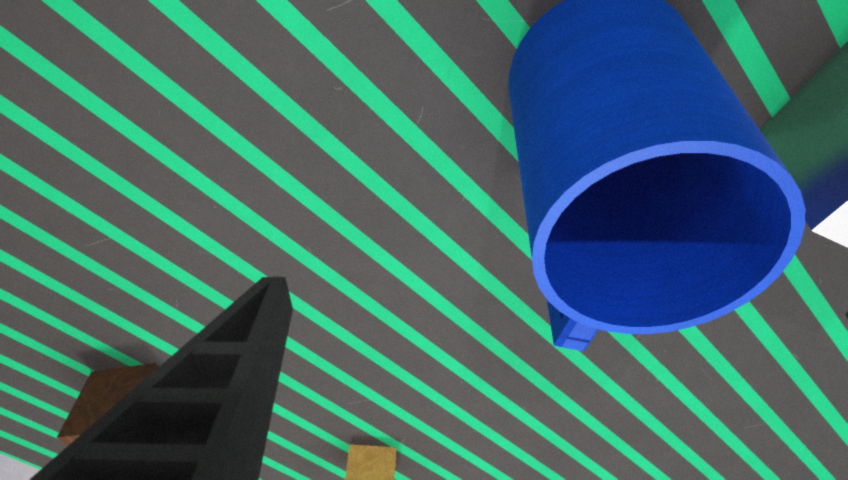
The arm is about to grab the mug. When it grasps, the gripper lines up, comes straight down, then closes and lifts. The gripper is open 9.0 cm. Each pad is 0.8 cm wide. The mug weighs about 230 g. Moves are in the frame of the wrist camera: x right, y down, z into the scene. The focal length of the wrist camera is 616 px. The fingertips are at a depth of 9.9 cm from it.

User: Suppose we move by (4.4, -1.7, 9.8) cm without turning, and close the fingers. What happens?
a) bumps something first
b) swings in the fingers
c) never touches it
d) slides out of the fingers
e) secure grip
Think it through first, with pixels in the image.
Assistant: Open fingertips: (493, 214) and (778, 216)
Their height above the table: 7.9 cm
Way in: clear.
The fingers overlap it by 2.4 cm from their tips.
Width at the pads: 7.2 cm
Once gripped, the pads press on it head-on.
Weight: about 230 g
Center of mass: (614, 154), 0.1 cm horizontally from the middle of where it's gripped
The pads can hold that.
Answer: e
